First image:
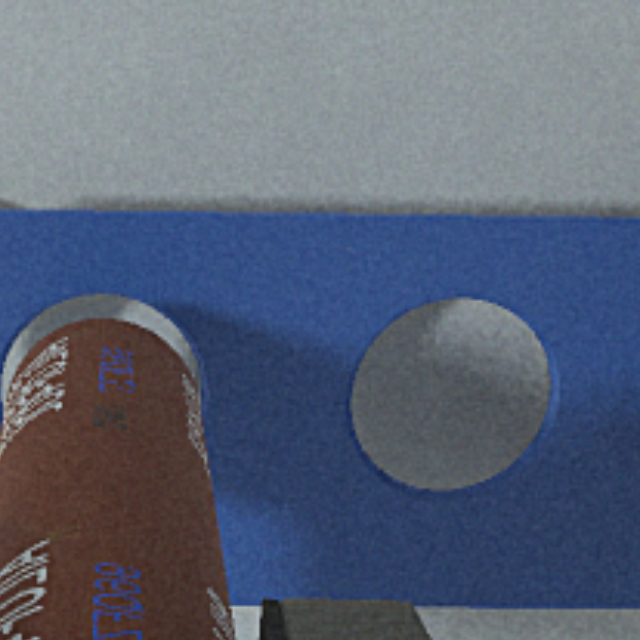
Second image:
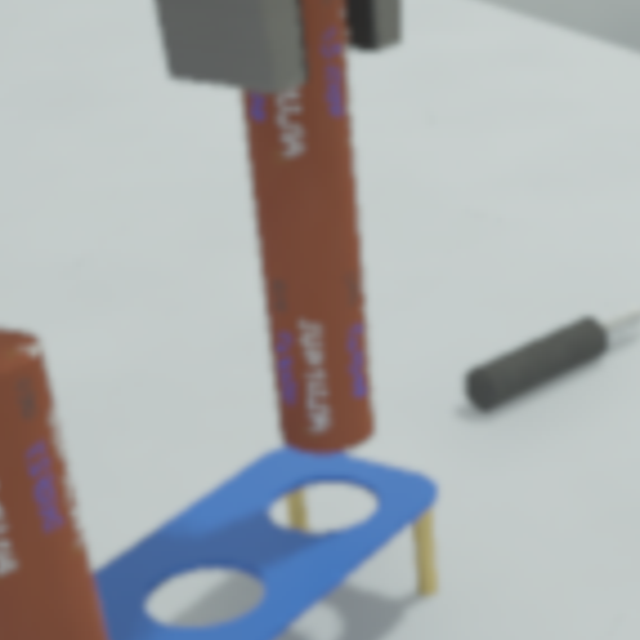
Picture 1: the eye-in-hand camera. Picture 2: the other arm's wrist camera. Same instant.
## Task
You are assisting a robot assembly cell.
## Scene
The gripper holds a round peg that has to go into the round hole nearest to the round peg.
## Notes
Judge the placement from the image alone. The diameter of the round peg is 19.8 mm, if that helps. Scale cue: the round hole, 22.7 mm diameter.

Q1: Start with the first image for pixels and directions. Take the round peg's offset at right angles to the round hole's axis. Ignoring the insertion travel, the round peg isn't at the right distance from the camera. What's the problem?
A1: It's too close to the camera.
